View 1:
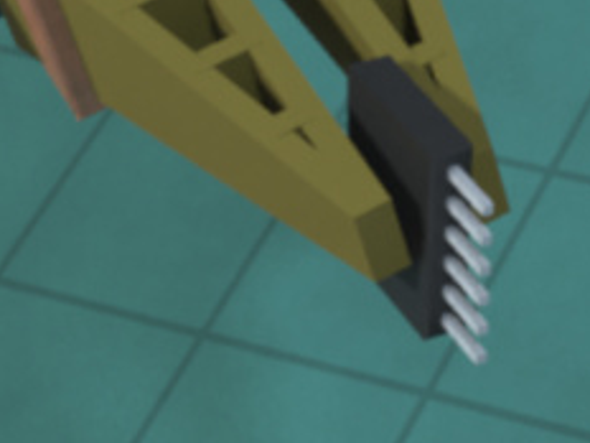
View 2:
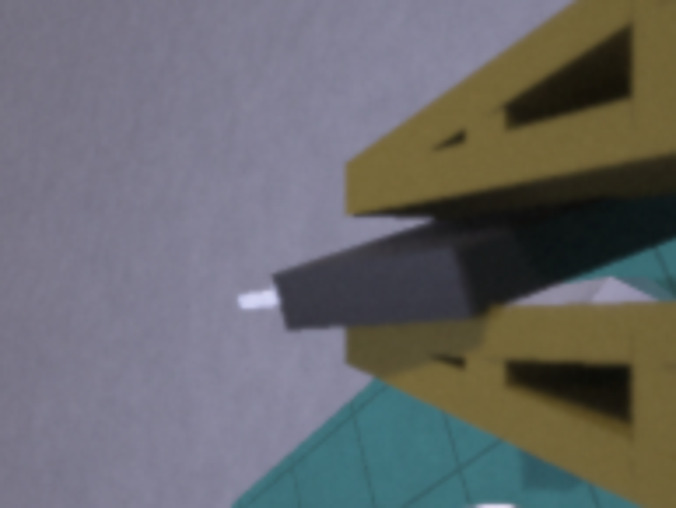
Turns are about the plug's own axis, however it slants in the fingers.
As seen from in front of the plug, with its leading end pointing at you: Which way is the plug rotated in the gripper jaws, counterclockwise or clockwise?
clockwise
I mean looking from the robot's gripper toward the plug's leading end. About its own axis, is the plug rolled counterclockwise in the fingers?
yes
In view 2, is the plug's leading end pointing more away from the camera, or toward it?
away
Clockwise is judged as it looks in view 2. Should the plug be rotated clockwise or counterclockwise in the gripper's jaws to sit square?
clockwise
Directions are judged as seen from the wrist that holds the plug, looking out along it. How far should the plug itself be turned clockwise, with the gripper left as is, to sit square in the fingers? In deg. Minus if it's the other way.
16.6
